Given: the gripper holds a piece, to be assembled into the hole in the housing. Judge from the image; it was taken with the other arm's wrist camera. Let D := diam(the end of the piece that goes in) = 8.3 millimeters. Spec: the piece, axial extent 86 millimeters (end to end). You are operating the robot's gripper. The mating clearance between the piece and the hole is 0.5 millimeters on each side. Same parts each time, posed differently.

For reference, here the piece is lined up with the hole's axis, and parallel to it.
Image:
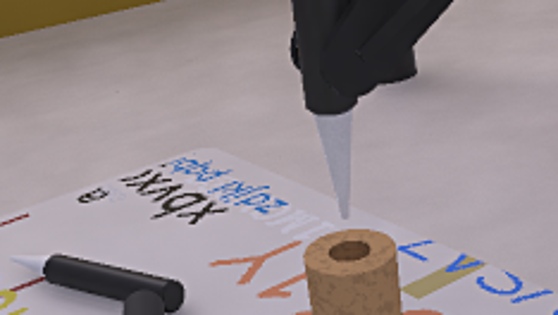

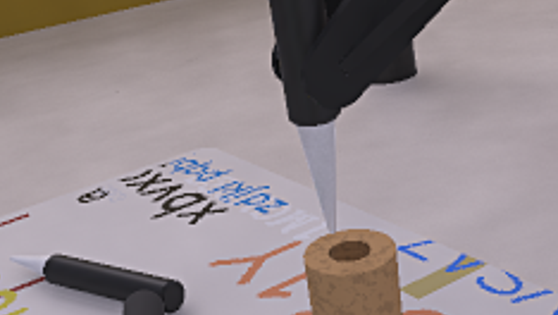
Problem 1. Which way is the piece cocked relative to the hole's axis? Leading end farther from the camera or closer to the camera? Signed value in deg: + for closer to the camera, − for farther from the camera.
5
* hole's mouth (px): (349, 251)
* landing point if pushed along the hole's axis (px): (335, 256)
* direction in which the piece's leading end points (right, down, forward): [0.12, 0.92, 0.37]

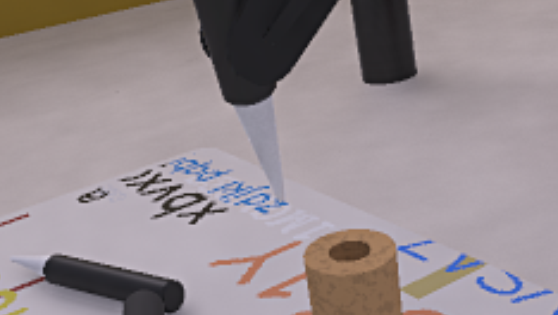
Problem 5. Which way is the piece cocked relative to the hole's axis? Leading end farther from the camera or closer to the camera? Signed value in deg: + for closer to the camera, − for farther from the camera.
-6
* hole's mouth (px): (349, 251)
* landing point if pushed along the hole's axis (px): (290, 257)
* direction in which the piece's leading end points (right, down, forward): [0.19, 0.82, 0.55]

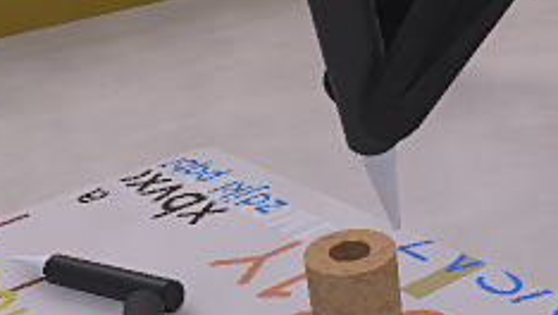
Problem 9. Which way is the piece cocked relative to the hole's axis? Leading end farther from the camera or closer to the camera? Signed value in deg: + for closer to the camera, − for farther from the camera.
-19
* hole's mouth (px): (349, 251)
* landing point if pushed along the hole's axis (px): (399, 257)
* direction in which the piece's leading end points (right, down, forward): [0.18, 0.68, 0.71]

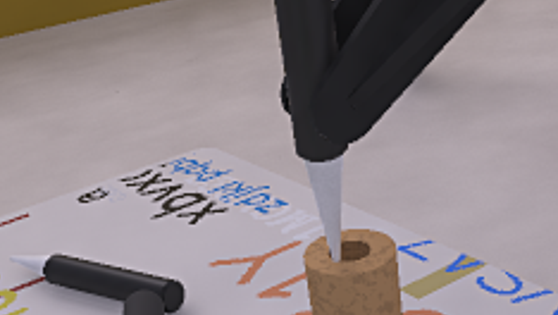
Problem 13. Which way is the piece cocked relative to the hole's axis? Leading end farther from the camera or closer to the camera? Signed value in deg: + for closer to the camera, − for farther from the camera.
0
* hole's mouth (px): (349, 251)
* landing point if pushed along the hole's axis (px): (336, 261)
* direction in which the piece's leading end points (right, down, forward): [0.09, 0.89, 0.45]

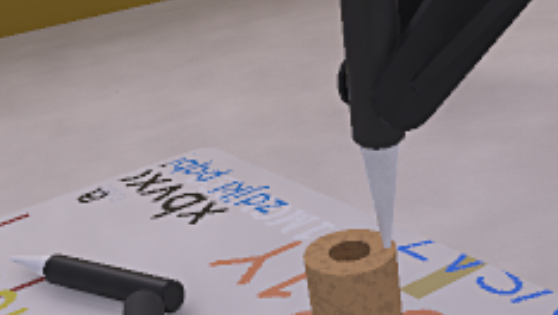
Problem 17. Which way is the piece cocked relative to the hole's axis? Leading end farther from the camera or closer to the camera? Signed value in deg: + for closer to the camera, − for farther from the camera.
-3
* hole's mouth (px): (349, 251)
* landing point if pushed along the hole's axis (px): (388, 256)
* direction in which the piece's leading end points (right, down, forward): [0.07, 0.87, 0.49]

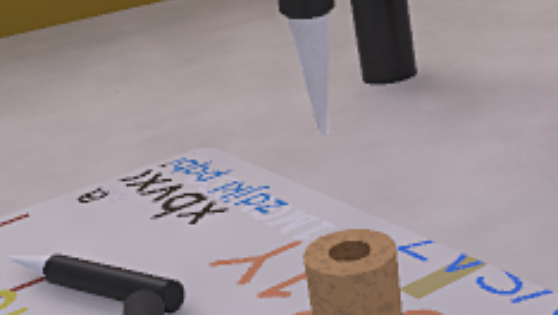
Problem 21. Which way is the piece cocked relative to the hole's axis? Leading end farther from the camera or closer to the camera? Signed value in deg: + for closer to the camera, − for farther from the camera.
0
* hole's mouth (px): (349, 251)
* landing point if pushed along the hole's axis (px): (338, 254)
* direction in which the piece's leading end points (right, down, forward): [0.09, 0.89, 0.45]

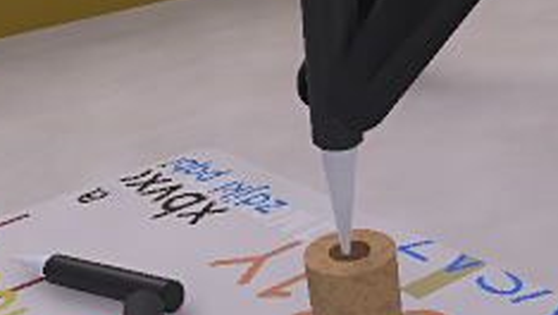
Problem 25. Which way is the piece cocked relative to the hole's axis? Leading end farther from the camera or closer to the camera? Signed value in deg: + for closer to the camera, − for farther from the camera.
3
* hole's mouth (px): (349, 251)
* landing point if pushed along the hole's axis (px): (346, 254)
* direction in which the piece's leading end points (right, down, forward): [0.05, 0.91, 0.40]
